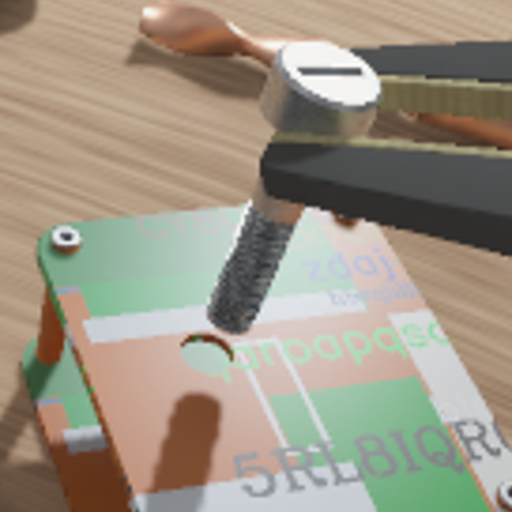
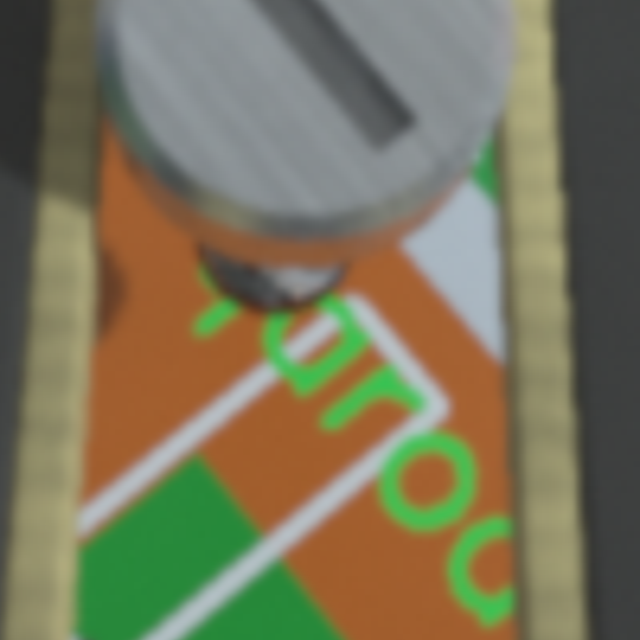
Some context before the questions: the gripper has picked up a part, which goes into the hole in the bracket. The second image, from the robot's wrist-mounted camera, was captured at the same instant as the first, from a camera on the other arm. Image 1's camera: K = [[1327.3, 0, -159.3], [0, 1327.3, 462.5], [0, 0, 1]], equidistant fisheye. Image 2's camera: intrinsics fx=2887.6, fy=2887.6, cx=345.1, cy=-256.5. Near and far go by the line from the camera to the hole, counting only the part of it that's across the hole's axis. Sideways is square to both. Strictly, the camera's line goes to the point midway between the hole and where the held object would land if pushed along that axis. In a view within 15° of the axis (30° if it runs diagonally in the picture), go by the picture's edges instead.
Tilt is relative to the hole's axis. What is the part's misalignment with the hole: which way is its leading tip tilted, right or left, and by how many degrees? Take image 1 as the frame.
Left, 6 degrees
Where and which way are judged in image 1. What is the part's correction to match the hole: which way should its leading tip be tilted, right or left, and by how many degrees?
Right, 6 degrees
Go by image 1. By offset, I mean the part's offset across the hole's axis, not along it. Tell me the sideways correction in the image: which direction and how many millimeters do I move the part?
Left, 2 mm
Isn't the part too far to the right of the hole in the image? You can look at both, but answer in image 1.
Yes
